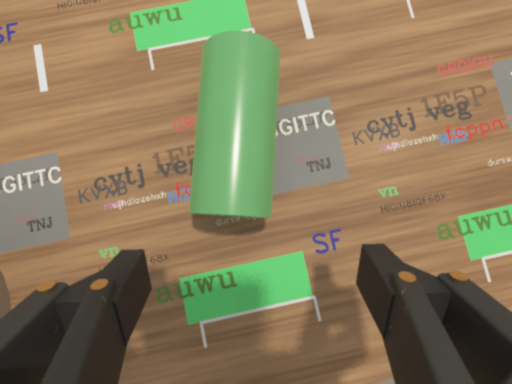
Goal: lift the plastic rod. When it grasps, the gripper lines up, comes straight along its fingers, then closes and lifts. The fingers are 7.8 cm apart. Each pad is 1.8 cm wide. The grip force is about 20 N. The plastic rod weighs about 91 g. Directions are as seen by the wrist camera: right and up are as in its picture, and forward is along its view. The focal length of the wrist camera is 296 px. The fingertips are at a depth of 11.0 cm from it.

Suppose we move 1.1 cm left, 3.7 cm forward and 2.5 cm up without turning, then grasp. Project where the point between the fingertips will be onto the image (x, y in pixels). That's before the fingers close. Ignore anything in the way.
(232, 198)

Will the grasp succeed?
Yes

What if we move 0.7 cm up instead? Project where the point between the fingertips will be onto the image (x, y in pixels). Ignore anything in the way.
(253, 248)

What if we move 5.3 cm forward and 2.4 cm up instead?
(254, 200)

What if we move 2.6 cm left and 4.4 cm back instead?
(136, 317)
